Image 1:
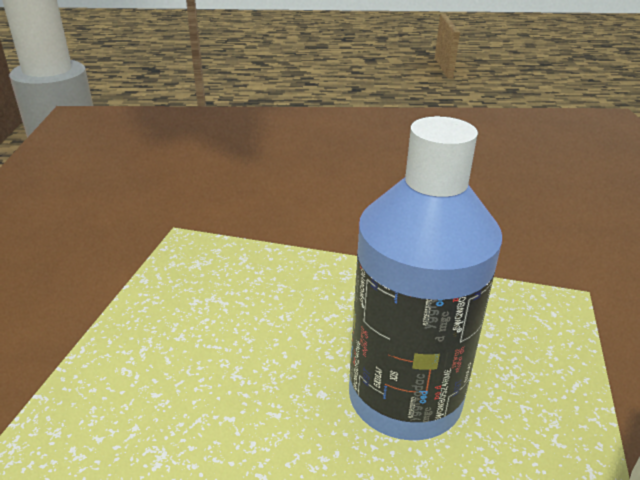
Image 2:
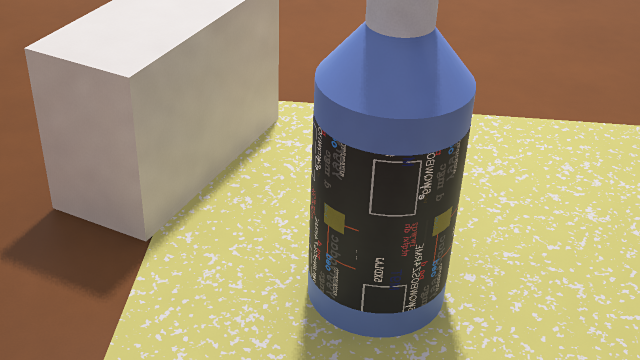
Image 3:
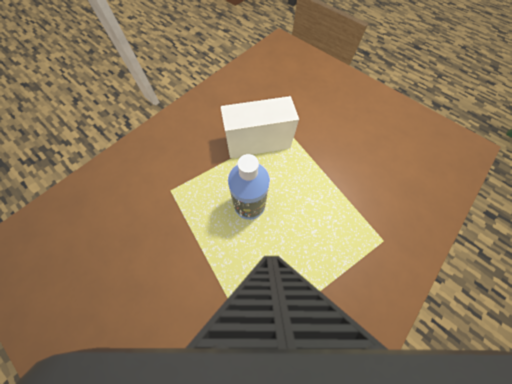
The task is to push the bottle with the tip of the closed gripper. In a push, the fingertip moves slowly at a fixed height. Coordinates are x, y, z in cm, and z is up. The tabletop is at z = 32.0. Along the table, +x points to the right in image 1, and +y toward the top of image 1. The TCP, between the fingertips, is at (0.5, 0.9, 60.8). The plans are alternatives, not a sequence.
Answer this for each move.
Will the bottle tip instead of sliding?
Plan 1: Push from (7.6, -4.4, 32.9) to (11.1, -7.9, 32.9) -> No.
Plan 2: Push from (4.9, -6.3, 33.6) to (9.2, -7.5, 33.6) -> No.
